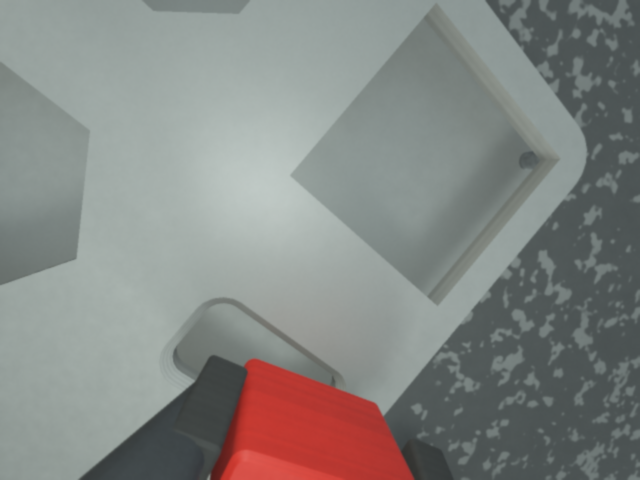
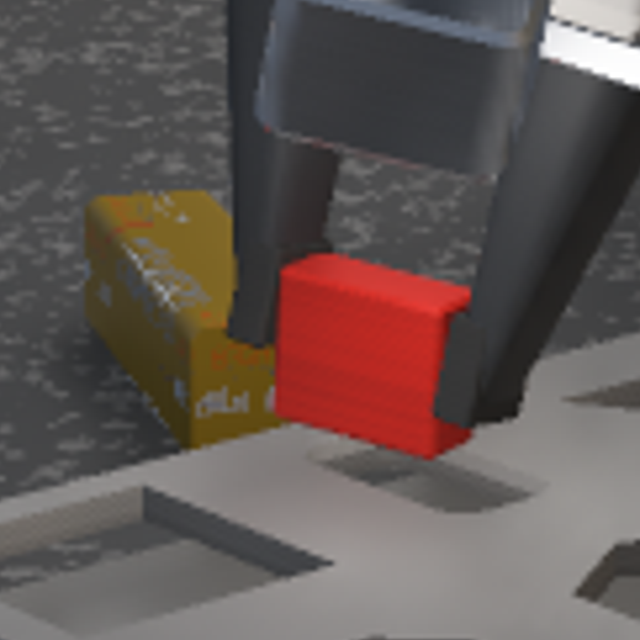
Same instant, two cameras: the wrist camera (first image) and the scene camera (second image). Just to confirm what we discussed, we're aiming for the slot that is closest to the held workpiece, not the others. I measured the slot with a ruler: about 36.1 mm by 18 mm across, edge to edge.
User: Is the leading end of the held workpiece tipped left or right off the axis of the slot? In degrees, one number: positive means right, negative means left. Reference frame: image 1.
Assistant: 3
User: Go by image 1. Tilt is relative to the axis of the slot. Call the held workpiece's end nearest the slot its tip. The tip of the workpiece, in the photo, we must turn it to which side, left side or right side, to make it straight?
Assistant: left
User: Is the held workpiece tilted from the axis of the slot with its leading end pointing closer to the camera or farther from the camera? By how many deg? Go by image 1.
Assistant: Farther, 1°
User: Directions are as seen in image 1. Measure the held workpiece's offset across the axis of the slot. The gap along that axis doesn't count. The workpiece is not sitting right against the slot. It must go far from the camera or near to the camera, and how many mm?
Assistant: Near to the camera, by 5.4 mm.
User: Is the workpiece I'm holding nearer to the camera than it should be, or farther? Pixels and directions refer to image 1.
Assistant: It's farther than it should be.
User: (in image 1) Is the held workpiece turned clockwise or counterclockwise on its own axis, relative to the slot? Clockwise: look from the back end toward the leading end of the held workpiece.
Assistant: Counterclockwise
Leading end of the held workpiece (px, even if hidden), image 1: (304, 405)
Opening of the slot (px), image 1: (259, 378)
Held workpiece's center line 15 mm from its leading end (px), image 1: (313, 465)
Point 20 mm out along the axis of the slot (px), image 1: (260, 453)
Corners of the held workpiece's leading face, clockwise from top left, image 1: (251, 358), (375, 404), (352, 448), (228, 406)
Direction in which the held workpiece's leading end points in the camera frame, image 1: [-0.15, -0.13, 0.98]
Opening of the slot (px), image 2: (426, 470)
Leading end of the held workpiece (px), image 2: (371, 429)
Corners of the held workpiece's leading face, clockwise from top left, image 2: (275, 417), (316, 399), (469, 442), (429, 460)
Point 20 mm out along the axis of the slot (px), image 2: (427, 346)
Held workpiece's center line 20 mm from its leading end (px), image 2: (378, 307)
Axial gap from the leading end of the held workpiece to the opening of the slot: 4.7 mm
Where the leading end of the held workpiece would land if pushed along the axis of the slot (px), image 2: (371, 458)
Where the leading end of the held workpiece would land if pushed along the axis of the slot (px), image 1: (301, 391)
